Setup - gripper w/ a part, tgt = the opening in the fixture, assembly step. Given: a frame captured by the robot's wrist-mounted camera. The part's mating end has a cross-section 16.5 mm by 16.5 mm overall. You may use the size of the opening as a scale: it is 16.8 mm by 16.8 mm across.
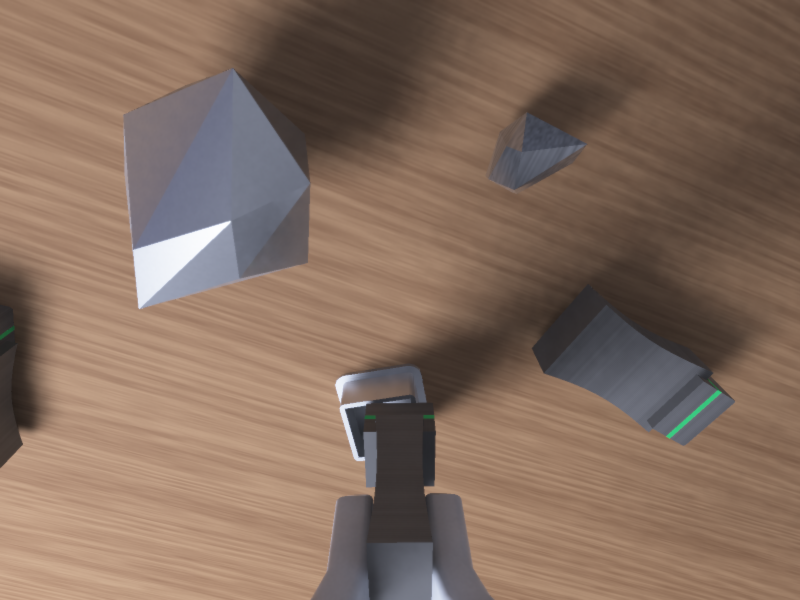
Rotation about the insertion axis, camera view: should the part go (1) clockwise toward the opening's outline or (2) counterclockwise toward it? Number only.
2

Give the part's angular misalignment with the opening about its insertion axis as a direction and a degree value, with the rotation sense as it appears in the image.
clockwise 9.5 deg

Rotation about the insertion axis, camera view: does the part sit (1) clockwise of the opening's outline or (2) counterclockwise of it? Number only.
1

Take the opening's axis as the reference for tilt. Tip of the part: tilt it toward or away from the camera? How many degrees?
Toward, 2.9°

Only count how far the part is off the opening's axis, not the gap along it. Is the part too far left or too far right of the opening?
right

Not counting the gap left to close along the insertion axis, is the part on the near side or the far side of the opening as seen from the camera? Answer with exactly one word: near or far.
near

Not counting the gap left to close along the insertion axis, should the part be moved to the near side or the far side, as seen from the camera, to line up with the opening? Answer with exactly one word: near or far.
far

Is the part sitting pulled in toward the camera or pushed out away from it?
Pulled in toward the camera, 0.8 mm.
